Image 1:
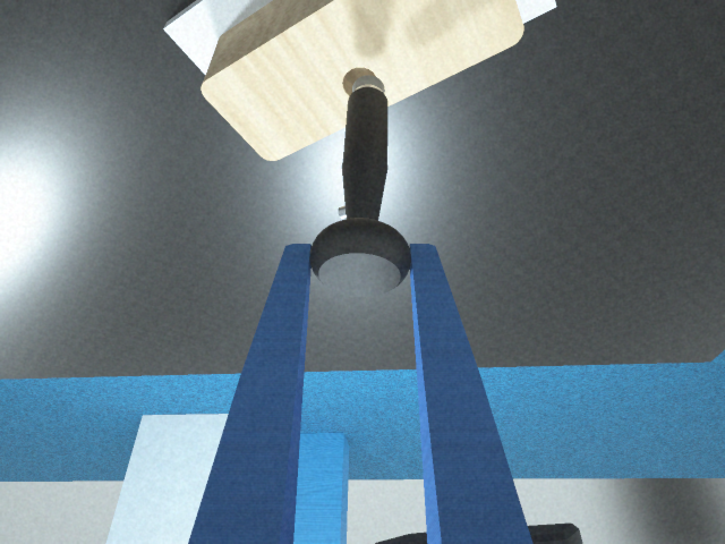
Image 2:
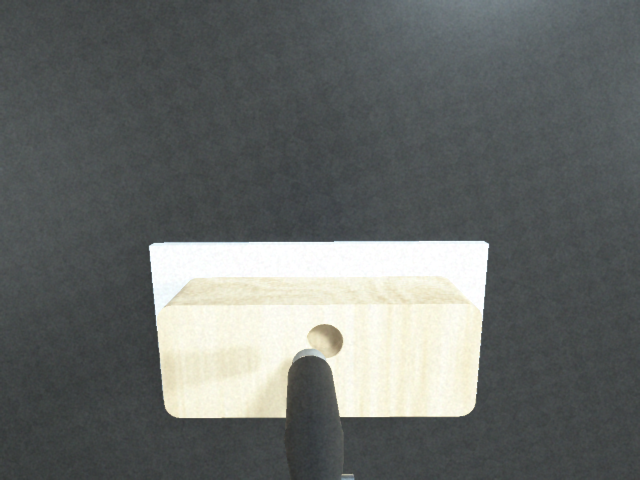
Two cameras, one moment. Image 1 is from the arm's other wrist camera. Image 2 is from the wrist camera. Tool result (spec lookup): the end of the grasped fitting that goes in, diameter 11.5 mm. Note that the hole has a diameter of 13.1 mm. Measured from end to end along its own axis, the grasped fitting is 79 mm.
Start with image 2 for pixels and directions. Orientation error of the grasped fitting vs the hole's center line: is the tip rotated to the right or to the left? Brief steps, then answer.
Tip at (309, 363)
30 mm back along its center line: (312, 417)
If it were straight, that would be at (307, 420)
The difference has a component of 5.6 px to the right
At about 3.82 px/mm, that's 5.6 / 3.82 = 1.5 mm
Its rear end leans asin(1.5 / 30) = 3° that way, so its tip points to the left
Final answer: Left

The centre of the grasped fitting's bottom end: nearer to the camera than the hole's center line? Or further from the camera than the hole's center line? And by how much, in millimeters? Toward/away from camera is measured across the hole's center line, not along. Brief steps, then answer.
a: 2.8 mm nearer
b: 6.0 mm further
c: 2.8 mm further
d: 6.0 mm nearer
Image 2: tip at (309, 363), hole at (324, 341)
Image 1: tip at (368, 88), hole at (360, 83)
Let g be the gap along the axis, d the offset away from image 2's camera, and s the offset to the right in image 2
s ≈ -5.1 mm
In image 2 it looks 6.9 mm out along the axis: 0.43 g + 0.9 d + 0.03 s = 6.9
In image 1 it looks 1.5 mm out along the axis: 0.54 g - 0.72 d + 0.44 s = 1.5
Solving: g = 10.6 mm, d = 2.8 mm
Final answer: c

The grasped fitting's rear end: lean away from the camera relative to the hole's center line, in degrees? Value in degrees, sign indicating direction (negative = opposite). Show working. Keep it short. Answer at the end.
Tip at (309, 363)
30 mm back along its center line: (312, 417)
If it were straight, that would be at (307, 420)
The difference has a component of 3.6 px nearer to the camera
At about 3.4 px/mm, that's 3.6 / 3.4 = 1.1 mm
Its rear end leans asin(1.1 / 30) = 2° that way, so its tip points further from the camera
Final answer: -2
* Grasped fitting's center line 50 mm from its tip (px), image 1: (363, 195)
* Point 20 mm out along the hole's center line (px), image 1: (359, 116)
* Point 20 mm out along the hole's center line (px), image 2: (325, 370)
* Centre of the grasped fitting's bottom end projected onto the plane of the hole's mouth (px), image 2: (309, 348)
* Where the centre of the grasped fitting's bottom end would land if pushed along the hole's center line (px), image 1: (368, 71)
